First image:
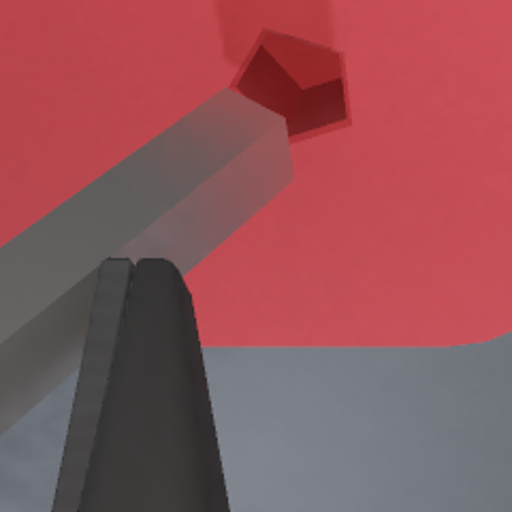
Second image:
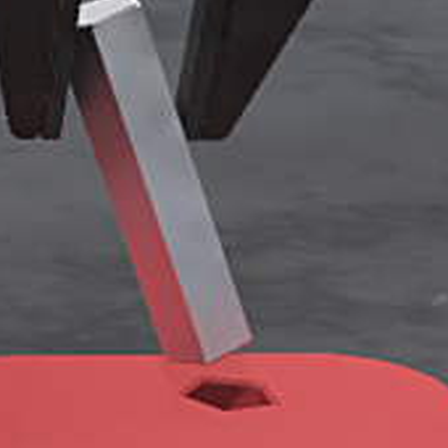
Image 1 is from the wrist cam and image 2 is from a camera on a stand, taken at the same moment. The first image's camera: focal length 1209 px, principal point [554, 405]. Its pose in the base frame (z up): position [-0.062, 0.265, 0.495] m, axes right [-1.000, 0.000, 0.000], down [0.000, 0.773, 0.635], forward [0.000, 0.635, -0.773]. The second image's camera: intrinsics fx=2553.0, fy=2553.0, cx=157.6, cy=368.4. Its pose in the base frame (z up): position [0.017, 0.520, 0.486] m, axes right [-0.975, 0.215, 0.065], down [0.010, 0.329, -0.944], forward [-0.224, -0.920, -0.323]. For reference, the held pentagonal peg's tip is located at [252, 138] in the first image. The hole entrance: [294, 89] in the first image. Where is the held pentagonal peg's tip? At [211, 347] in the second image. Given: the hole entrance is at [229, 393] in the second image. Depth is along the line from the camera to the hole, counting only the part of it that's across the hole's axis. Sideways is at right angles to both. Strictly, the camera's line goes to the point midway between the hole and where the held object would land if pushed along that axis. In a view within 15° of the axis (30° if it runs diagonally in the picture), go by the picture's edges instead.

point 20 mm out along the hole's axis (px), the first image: [241, 225]
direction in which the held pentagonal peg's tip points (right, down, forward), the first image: [0.38, -0.59, 0.71]
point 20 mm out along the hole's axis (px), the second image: [245, 183]
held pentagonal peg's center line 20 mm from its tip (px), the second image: [143, 148]
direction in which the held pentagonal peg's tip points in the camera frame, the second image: [0.31, 0.87, 0.39]
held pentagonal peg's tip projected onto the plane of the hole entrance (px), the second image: [207, 399]
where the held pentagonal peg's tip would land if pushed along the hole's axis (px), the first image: [265, 108]
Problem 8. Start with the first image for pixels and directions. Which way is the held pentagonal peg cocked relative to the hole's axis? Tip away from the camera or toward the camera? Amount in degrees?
11 degrees toward
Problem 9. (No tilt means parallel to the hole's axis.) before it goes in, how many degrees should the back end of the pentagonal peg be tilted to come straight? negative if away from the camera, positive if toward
+11°
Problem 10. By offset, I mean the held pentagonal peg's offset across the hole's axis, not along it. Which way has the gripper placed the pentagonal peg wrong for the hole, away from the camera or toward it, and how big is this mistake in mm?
Away from the camera, 3 mm.
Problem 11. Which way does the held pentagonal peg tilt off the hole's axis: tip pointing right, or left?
right
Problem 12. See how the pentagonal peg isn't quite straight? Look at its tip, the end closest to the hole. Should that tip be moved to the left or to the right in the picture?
Left
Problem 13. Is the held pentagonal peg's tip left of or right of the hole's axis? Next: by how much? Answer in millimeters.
1 mm left
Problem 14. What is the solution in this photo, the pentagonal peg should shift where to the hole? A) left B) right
B
